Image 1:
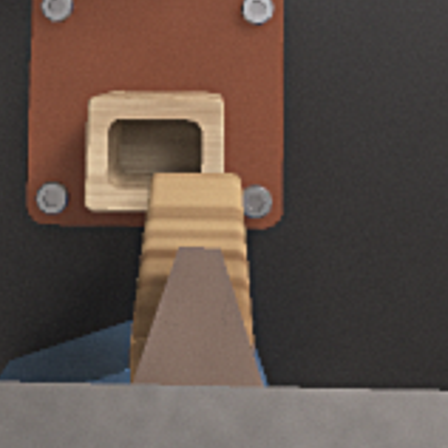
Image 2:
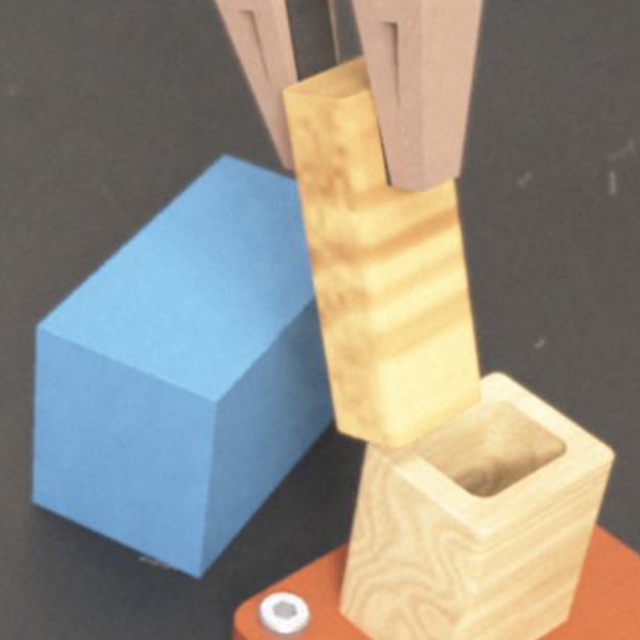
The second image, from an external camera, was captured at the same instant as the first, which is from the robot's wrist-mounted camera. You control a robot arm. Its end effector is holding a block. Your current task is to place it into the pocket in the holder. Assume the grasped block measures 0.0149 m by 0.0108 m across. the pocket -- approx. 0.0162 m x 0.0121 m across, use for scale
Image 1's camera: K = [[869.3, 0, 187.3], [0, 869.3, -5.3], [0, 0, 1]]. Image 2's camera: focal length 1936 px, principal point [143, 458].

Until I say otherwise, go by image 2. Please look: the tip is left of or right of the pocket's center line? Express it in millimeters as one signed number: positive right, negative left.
-10.0
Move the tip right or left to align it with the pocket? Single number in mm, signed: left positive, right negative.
-10.0
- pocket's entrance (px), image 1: [154, 154]
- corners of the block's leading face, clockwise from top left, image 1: [150, 171], [241, 173], [239, 231], [150, 229]
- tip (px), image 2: [409, 414]
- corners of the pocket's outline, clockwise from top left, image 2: [406, 447], [499, 395], [575, 448], [482, 503]
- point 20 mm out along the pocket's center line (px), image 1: [145, 169]
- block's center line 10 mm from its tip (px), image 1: [194, 235]
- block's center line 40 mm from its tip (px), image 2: [361, 81]
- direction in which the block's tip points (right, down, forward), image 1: [0.02, -0.29, 0.96]
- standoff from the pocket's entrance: 3.8 mm
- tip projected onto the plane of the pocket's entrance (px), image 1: [195, 198]
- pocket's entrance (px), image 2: [491, 447]
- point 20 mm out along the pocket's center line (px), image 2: [522, 311]
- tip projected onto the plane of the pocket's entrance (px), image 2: [405, 438]
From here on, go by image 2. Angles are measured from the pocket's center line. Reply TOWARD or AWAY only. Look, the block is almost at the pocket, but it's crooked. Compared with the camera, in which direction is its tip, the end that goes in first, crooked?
TOWARD
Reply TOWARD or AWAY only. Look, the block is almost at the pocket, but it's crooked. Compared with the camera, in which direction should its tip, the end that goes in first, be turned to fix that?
AWAY
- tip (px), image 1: [195, 201]
